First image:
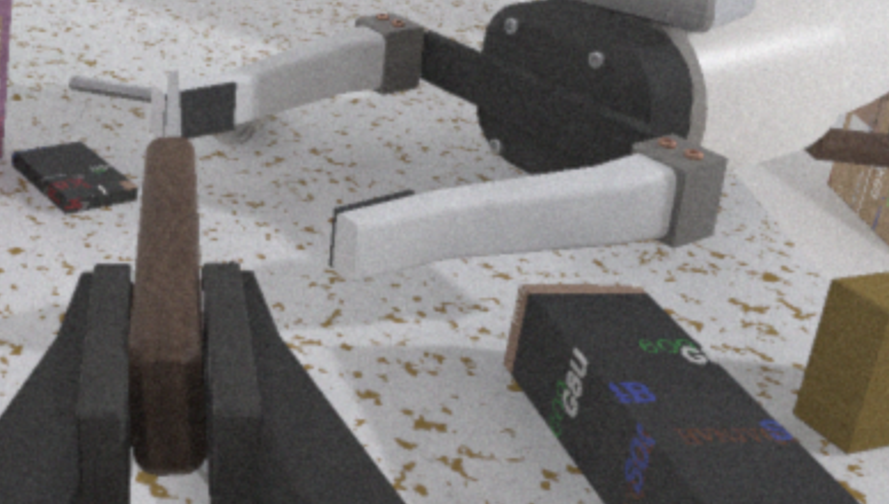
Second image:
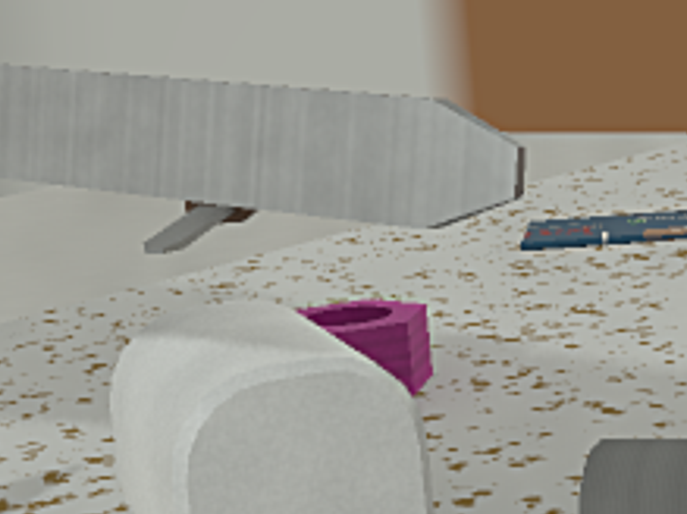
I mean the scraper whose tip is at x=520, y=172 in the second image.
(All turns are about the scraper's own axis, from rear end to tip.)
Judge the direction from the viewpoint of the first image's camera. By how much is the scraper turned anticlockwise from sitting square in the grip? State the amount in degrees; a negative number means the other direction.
3
